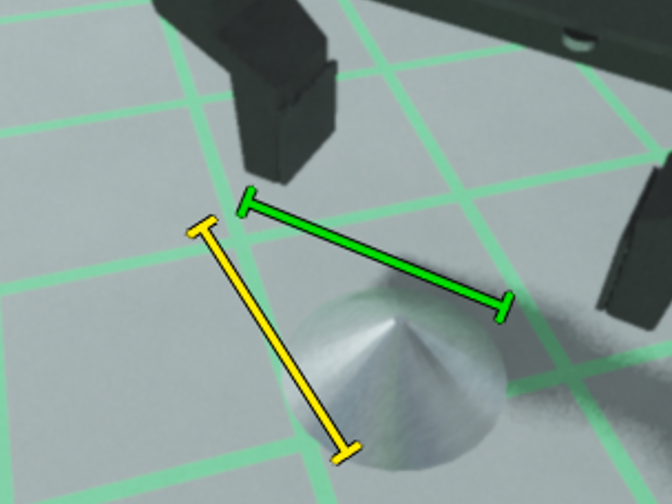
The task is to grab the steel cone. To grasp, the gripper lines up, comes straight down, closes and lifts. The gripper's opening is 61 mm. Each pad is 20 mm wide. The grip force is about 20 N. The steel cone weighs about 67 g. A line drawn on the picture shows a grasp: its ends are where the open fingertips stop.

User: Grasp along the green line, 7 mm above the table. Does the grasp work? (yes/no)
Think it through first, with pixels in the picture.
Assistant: Open fingertips: (246, 201) and (504, 307)
Way in: clear.
The fingers overlap it by 2 mm from their tips.
They only catch its edge, so the first finger pushes it aside.
Answer: no
